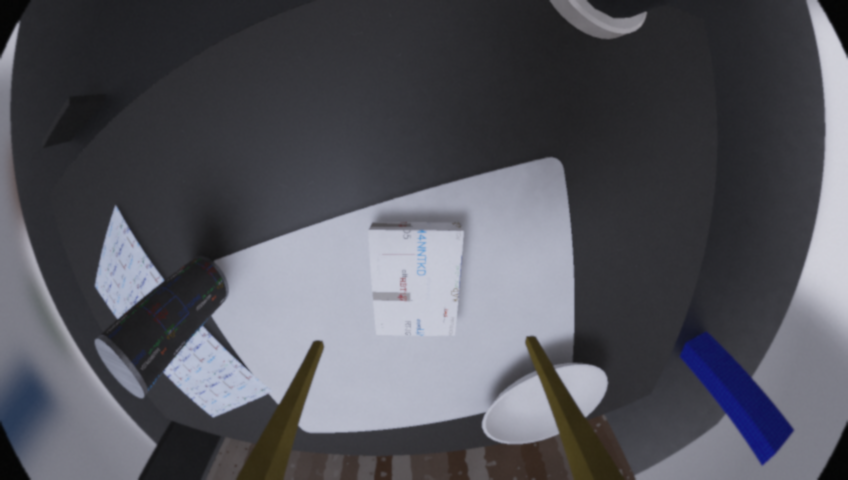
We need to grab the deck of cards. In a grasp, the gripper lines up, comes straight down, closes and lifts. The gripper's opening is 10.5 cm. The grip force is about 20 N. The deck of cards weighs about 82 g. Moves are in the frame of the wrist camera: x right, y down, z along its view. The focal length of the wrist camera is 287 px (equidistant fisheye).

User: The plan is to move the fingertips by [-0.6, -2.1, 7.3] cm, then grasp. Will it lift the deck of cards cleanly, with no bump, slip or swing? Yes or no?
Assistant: Yes
